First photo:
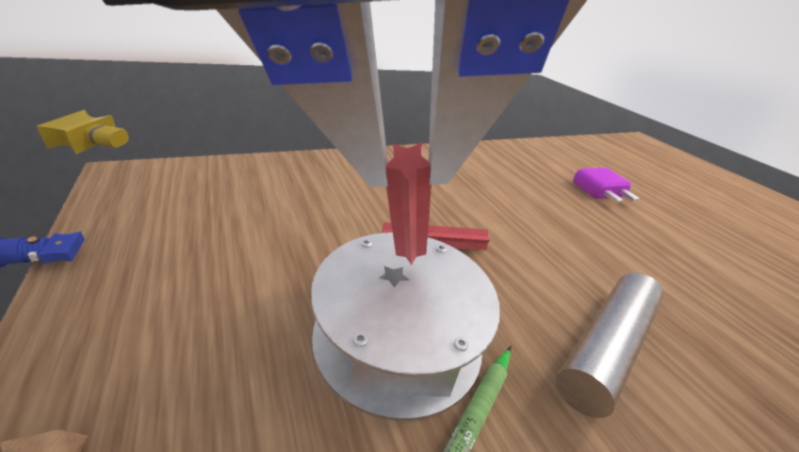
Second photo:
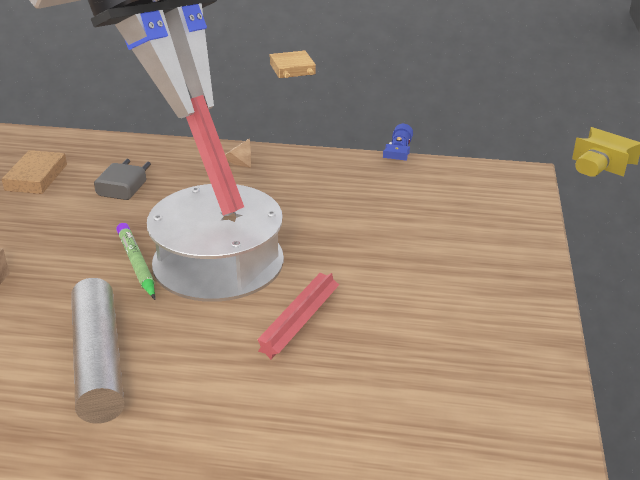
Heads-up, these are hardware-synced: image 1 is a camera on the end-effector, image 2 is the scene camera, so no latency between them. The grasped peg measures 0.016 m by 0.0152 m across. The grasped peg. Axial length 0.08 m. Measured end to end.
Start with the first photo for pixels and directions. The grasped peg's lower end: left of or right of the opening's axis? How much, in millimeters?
right, 6.6 mm
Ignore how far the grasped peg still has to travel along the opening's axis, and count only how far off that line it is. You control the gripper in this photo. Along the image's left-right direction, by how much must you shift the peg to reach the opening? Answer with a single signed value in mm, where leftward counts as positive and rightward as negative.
+6.6 mm
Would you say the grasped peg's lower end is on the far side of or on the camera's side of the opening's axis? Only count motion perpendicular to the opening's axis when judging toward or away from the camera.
far side
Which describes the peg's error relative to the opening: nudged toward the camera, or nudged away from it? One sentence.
It's nudged away from the camera.
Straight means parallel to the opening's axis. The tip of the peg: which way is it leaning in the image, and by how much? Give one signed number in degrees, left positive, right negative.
-5°
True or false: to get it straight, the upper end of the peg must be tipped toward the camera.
False
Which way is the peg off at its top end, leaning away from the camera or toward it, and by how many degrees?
Toward the camera, 30°
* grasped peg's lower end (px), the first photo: (410, 250)
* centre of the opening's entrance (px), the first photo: (393, 275)
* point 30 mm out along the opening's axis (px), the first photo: (401, 229)
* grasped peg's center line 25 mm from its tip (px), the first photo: (410, 230)
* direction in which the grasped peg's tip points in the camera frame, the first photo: [0.04, 0.43, 0.90]
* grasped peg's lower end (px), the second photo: (232, 211)
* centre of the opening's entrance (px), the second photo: (230, 216)
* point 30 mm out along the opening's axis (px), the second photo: (228, 178)
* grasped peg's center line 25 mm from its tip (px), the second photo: (220, 176)
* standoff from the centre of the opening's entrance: 10.8 mm
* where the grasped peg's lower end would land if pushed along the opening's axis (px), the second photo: (233, 224)
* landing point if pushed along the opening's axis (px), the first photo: (408, 265)
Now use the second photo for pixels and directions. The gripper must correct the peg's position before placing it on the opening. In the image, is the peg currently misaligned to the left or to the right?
To the right
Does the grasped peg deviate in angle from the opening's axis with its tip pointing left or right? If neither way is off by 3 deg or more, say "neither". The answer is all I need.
right
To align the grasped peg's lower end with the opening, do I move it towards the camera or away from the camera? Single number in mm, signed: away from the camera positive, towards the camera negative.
11.3
